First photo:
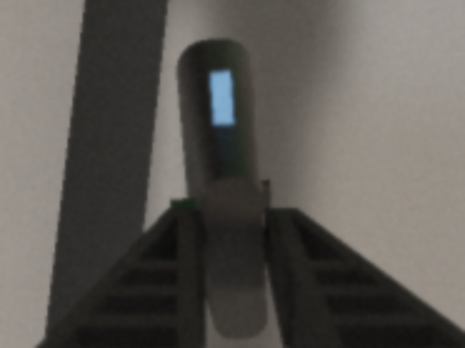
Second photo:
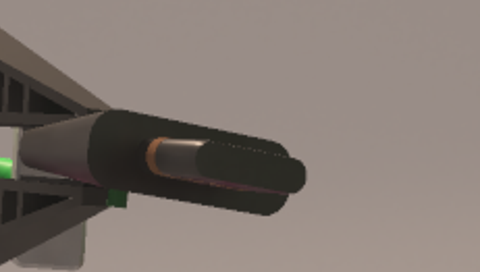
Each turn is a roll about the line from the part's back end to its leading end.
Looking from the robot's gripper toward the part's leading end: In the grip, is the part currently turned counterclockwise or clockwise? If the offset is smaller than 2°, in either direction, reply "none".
Counterclockwise
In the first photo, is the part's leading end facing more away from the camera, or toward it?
Away
